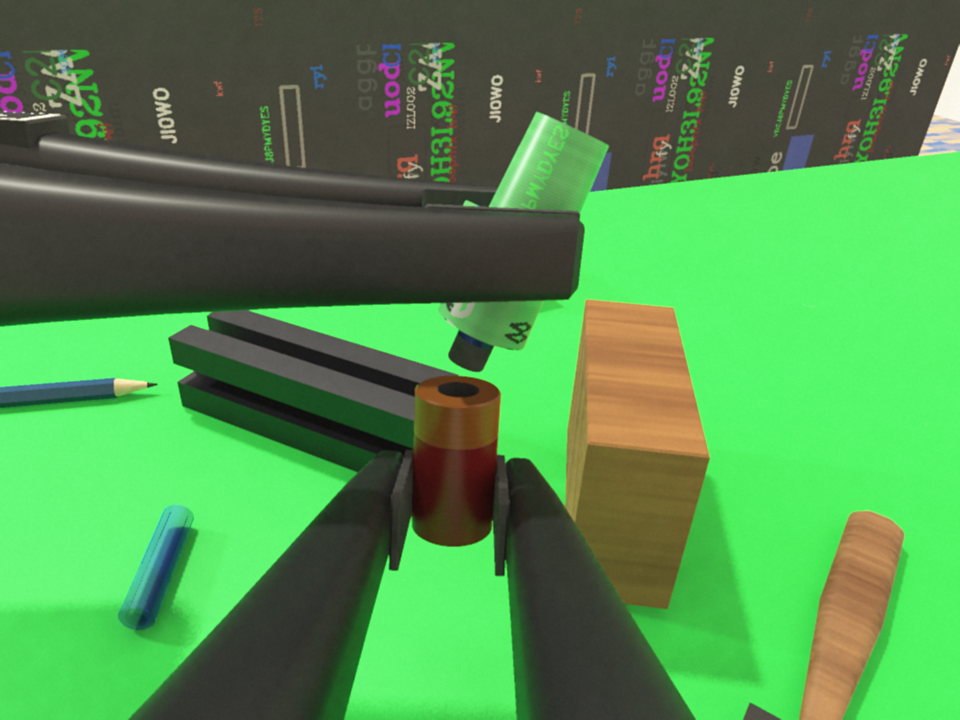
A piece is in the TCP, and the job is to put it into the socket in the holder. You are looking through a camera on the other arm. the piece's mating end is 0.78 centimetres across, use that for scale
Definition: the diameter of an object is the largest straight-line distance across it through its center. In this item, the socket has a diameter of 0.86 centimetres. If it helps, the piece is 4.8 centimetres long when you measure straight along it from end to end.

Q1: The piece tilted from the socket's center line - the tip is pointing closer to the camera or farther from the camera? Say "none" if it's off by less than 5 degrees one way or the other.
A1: none
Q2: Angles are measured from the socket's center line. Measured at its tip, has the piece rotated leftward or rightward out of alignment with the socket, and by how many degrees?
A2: Leftward, 21°
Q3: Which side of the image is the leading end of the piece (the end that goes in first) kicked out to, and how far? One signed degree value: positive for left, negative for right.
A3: 21°
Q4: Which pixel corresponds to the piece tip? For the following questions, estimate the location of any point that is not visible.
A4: (465, 363)
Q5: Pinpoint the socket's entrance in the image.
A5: (458, 389)
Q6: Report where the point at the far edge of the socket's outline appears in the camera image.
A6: (458, 382)
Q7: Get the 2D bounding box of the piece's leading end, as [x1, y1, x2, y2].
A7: [447, 353, 482, 373]
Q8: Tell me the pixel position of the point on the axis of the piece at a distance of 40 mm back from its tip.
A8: (552, 173)
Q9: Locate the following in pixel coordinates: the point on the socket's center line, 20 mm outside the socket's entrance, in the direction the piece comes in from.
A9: (462, 293)
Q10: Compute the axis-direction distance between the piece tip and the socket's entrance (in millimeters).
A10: 6 mm
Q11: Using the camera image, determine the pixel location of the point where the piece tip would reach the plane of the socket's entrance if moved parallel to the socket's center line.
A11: (463, 391)
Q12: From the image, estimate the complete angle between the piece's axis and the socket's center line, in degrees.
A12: 21 degrees
